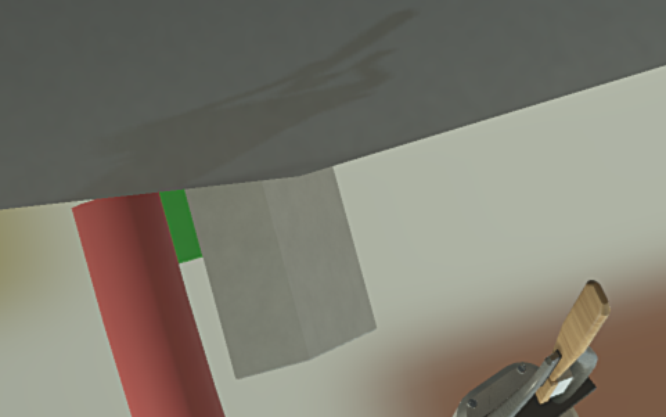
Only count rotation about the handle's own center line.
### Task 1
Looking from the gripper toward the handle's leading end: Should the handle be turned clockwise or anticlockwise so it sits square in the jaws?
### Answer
Clockwise
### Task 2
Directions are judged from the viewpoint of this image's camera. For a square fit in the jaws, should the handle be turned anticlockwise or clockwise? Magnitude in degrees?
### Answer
Anticlockwise, 15°
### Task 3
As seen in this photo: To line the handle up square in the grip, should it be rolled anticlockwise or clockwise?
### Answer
Anticlockwise
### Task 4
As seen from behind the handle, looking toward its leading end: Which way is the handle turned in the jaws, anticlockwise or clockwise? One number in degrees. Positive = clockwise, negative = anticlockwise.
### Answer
-15
